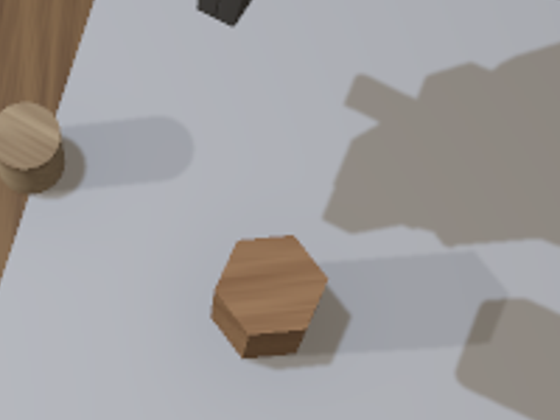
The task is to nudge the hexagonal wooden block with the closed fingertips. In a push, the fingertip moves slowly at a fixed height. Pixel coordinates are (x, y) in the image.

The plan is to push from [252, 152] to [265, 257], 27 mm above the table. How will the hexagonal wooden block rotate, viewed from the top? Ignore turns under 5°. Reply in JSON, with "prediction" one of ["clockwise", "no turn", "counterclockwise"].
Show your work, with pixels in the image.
In the image, it goes mostly down.
The center of mass is at [267, 298]. Projected to the push's height, it's at [269, 290].
The push's line passes through the center of mass.
Pushing down, through the center of mass, slides it with almost no turn.
Answer: {"prediction": "no turn"}
